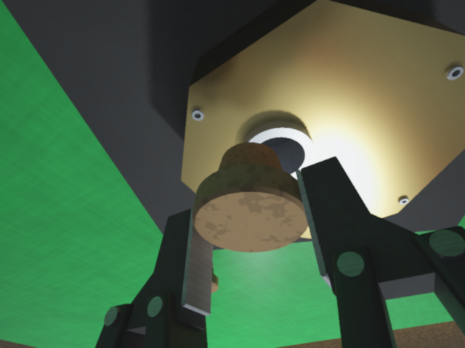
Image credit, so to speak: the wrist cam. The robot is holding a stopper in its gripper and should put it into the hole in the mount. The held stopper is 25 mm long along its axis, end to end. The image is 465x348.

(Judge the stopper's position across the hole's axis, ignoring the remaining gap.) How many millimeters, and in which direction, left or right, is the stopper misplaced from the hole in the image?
11.1 mm, left
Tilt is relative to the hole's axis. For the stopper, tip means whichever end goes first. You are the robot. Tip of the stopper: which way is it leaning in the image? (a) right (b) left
a
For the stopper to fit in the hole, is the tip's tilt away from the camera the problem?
No
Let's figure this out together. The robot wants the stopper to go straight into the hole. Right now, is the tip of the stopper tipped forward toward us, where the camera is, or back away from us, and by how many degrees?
Forward toward us, 3 degrees.
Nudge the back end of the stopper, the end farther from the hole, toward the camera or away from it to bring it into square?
Toward the camera
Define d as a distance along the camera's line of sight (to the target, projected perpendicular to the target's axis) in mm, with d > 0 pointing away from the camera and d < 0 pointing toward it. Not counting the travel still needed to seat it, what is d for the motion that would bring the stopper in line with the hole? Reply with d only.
17.6
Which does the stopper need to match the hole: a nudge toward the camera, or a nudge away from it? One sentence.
It needs a nudge away from the camera.
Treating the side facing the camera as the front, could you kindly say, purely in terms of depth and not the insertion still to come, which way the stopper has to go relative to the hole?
Toward the back
